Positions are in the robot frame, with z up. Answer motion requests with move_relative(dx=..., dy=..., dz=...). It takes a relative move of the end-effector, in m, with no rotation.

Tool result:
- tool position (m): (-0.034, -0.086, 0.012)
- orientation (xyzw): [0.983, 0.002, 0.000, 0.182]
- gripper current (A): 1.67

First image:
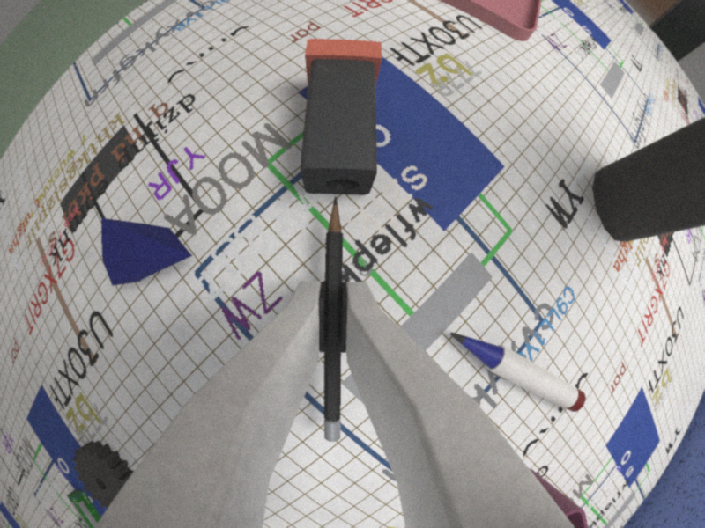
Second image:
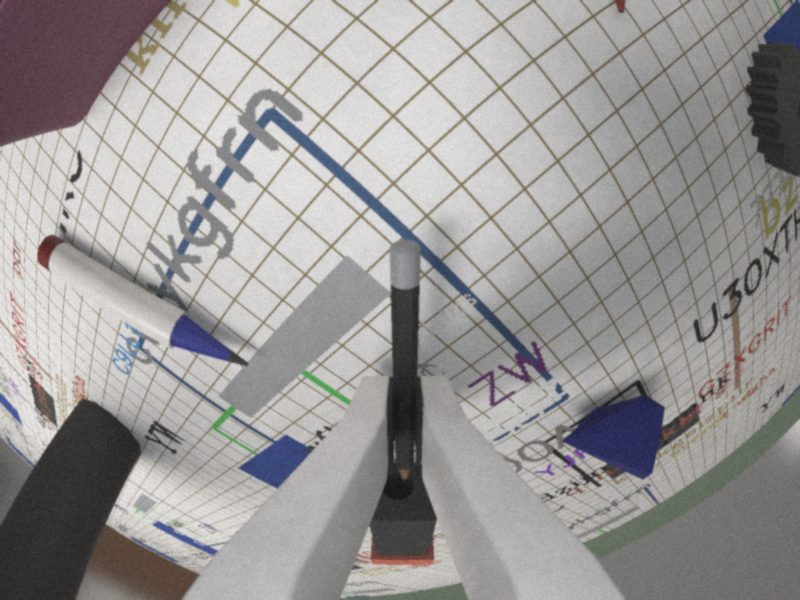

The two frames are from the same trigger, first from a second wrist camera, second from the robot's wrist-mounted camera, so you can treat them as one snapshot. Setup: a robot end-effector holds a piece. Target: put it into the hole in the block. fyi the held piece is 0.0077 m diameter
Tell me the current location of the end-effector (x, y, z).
(-0.034, -0.086, 0.012)
